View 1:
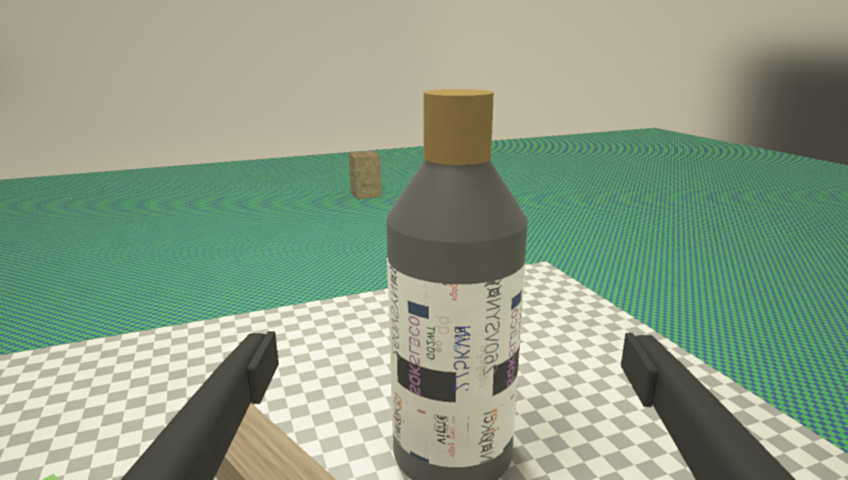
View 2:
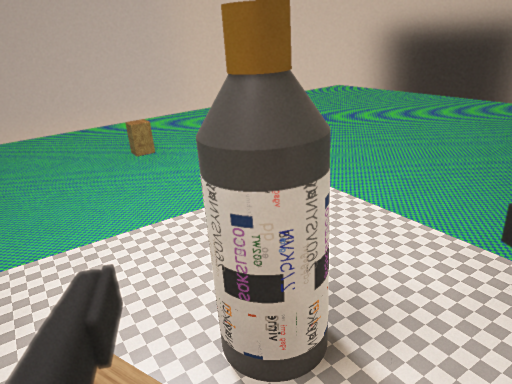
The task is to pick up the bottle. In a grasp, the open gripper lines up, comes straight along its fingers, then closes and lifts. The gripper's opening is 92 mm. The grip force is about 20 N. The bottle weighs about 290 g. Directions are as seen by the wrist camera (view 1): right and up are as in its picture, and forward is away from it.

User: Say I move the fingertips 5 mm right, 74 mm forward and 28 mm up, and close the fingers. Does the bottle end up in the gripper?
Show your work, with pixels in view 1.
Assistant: Open fingertips: (339, 242) and (567, 243)
Their height above the table: 118 mm
Way in: clear.
The fingers overlap it by 12 mm from their tips.
They meet a corner or a slope.
That's too steep for friction to hold.
Answer: No

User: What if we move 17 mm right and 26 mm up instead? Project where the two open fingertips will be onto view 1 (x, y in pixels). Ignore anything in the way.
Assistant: (342, 251) and (687, 252)

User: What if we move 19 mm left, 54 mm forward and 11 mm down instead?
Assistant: (266, 348) and (517, 350)

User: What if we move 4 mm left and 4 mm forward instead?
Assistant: (265, 344) and (600, 346)

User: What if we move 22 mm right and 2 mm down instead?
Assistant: (359, 353) and (704, 355)

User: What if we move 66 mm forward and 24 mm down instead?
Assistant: (323, 376) and (560, 377)

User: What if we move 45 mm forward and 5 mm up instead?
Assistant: (312, 308) and (575, 309)

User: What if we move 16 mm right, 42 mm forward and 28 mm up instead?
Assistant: (357, 243) and (625, 243)
